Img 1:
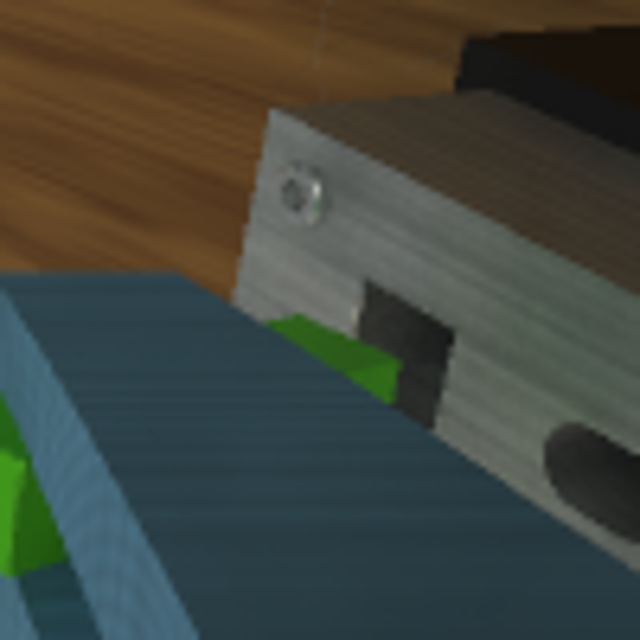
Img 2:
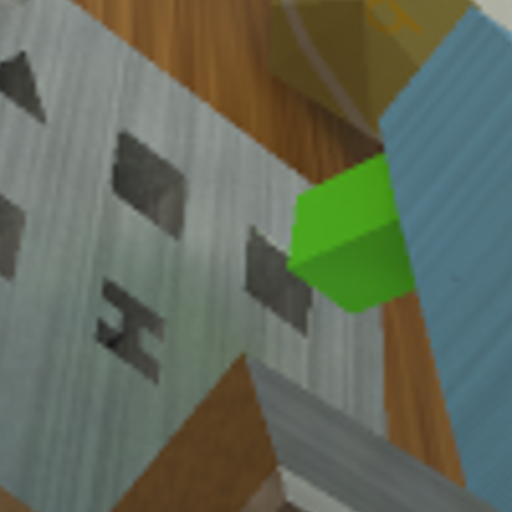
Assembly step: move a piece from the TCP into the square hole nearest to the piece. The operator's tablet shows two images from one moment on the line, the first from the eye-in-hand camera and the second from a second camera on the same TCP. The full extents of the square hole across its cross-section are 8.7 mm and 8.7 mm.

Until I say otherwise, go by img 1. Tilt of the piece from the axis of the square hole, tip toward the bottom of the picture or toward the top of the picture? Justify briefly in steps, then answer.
Tip at [341, 386]
30 mm back along its center line: [76, 459]
If it were straight, that would be at [19, 430]
The difference has a component of 35.2 px toward the bottom of the picture
At about 14.89 px/mm, that's 35.2 / 14.89 = 2.4 mm
Its tail end leans asin(2.4 / 30) = 5° that way, so its tip points toward the top of the picture
So: up

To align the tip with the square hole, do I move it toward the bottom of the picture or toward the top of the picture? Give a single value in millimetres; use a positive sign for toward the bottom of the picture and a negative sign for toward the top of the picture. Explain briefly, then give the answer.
Tip at [341, 386], square hole at [397, 354]
Gap along the axis ≈ 7.2 mm
Pushed straight in, it lands at [412, 376]
Its miss has a component of 24.3 px toward the bottom of the picture
Scale that way ≈ 13.52 px/mm
Offset = 24.3 / 13.52 = 1.8 mm
So: -1.8

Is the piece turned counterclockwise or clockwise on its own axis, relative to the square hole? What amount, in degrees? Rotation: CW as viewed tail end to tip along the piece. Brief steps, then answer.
Across its tip, its midline runs from [332, 437] to [350, 335]
Matched to the square hole, that would run from [329, 435] to [353, 336]
So it's rolled about 3° counterclockwise
So: counterclockwise, 3°

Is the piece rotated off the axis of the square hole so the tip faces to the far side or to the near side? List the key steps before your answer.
If it were straight, the piece would be seen about 46° from end-on
It's seen about 37° from end-on
Its tail end leans 46 - 37 = 9° to the near side, so its tip points to the far side
So: far side

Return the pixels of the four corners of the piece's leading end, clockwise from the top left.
[301, 313], [402, 358], [382, 462], [283, 412]

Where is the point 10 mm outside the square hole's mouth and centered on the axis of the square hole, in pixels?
[298, 367]

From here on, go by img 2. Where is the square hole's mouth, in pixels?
[279, 281]

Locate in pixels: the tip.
[322, 255]

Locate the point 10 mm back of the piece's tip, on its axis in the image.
[397, 221]

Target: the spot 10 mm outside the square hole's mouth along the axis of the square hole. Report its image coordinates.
[349, 233]

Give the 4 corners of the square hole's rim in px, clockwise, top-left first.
[249, 224], [312, 272], [311, 339], [245, 290]

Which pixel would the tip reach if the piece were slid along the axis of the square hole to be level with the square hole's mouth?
[272, 289]

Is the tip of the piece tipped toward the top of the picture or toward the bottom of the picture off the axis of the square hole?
up
